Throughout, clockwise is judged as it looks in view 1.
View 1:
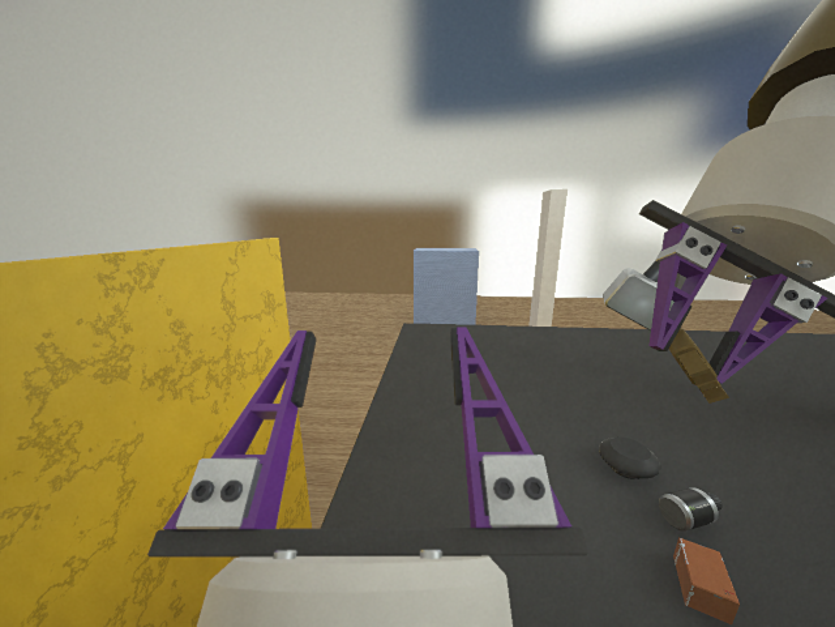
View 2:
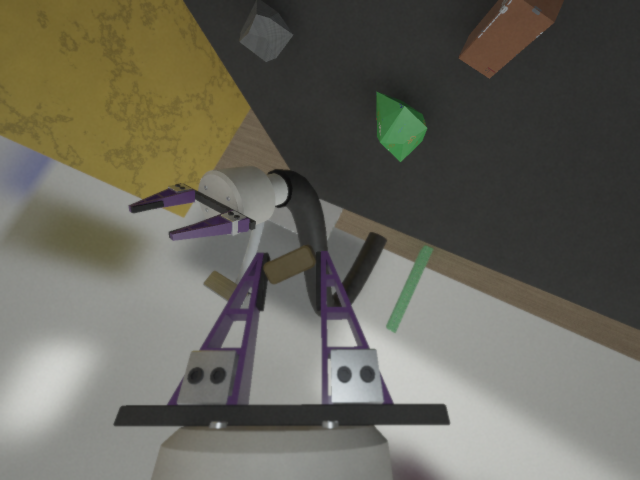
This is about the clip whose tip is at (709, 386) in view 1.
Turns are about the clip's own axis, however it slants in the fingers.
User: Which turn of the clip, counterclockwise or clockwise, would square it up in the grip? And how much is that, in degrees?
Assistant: counterclockwise, 24 deg
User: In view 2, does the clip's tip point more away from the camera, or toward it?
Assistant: away
